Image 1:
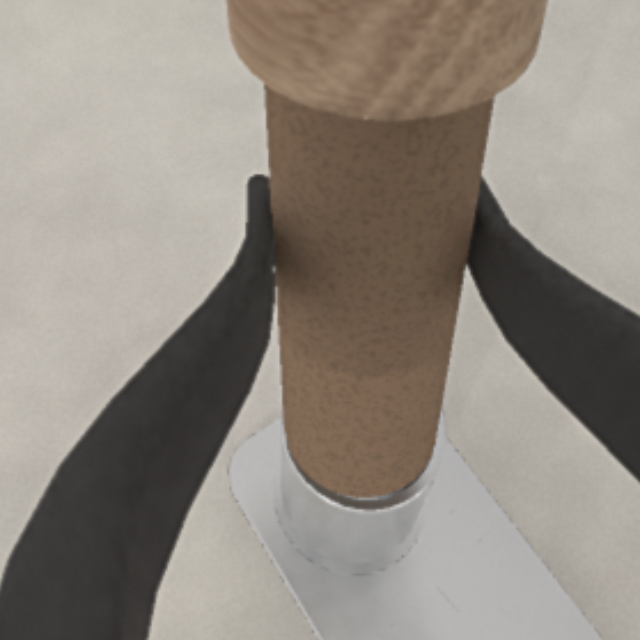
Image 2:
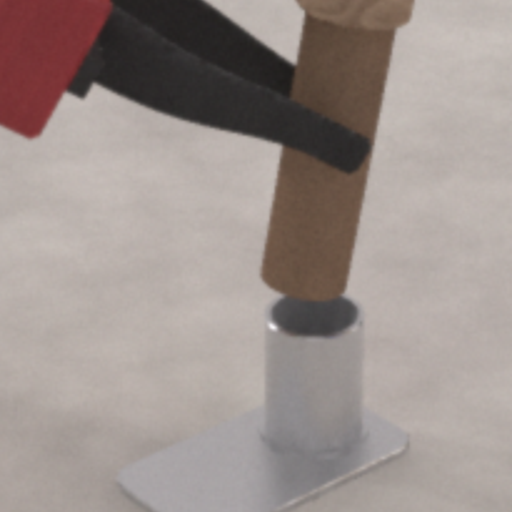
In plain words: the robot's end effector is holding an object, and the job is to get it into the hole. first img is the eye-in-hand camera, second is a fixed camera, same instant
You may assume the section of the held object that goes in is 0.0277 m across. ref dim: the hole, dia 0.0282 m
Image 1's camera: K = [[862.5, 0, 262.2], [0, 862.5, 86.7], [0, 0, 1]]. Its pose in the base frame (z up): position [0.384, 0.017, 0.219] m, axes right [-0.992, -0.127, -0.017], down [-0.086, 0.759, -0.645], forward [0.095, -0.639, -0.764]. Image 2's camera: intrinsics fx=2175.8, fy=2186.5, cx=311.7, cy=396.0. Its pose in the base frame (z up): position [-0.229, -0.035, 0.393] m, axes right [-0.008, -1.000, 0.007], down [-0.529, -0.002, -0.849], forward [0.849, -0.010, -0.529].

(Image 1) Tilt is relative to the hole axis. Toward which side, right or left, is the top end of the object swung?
left
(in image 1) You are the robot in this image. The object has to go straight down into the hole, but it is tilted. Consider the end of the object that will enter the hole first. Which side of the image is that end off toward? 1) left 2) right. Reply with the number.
2
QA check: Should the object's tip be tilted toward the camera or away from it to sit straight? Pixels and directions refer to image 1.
The tip should be tilted 9° away from the camera.
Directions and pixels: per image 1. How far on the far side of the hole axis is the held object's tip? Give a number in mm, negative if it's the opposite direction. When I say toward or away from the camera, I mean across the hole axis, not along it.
-4
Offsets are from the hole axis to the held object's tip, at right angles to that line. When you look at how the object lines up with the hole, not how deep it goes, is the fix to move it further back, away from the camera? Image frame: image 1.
Yes
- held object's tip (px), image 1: (359, 421)
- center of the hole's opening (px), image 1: (363, 422)
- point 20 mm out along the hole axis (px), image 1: (371, 383)
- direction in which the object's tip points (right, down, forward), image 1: [0.05, 0.76, 0.65]
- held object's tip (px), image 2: (303, 280)
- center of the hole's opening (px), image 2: (314, 312)
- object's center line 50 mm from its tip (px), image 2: (329, 134)
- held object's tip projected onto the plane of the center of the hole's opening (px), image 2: (303, 310)
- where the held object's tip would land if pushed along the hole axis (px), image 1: (355, 441)
